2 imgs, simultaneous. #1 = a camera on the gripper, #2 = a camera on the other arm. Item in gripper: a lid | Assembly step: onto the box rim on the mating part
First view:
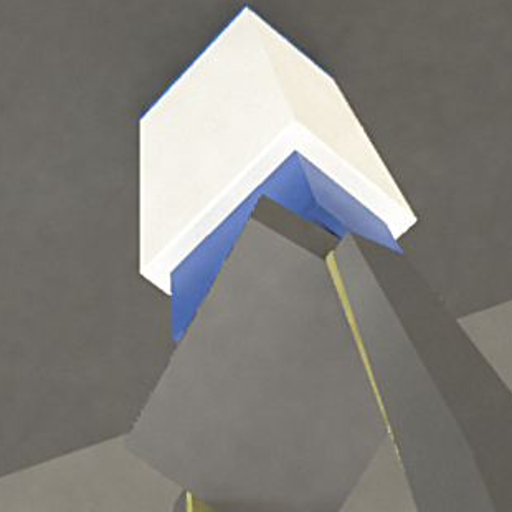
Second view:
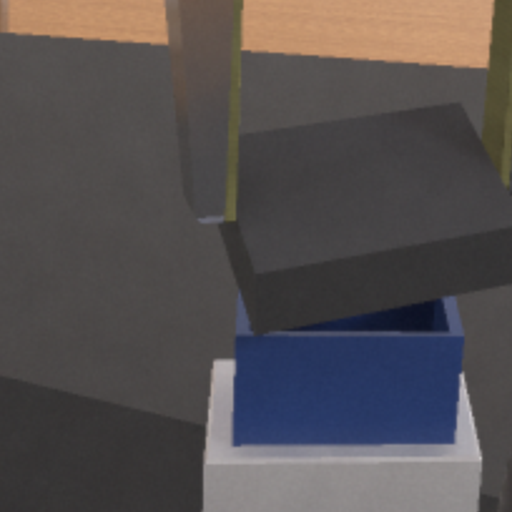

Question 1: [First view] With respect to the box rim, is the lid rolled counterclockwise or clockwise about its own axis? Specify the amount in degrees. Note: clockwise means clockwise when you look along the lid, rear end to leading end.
counterclockwise, 15°
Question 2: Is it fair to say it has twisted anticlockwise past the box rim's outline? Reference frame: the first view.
Yes
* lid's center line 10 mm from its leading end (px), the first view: [278, 384]
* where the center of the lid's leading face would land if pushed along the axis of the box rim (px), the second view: [356, 311]
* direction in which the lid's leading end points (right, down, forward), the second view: [-0.14, 0.78, 0.62]
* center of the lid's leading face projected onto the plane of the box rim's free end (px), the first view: [272, 304]
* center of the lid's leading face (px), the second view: [360, 242]
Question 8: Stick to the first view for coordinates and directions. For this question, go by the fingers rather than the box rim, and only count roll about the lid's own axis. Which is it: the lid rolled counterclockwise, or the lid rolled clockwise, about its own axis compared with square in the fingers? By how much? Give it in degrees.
counterclockwise, 1°
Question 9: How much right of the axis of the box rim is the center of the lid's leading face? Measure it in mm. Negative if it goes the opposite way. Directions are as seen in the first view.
-3.0
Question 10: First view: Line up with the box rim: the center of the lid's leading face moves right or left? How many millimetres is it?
right, 3.0 mm
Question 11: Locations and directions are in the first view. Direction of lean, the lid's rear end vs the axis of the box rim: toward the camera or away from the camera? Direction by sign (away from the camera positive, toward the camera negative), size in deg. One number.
-17
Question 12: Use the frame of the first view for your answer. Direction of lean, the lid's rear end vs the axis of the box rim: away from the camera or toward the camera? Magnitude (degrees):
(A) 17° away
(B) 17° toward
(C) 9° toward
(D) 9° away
B
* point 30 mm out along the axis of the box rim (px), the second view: [359, 121]
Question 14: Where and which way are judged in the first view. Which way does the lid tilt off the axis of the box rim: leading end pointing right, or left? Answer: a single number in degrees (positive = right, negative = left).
+11
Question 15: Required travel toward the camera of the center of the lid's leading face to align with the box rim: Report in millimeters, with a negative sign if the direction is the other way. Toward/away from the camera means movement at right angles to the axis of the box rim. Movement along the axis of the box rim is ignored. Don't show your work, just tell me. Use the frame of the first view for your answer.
-2.5
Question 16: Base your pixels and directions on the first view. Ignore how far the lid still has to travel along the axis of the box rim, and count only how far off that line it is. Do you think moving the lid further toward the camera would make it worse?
Yes
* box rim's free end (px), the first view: [294, 312]
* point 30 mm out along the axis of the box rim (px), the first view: [334, 459]
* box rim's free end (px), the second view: [348, 300]
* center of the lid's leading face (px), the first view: [284, 352]
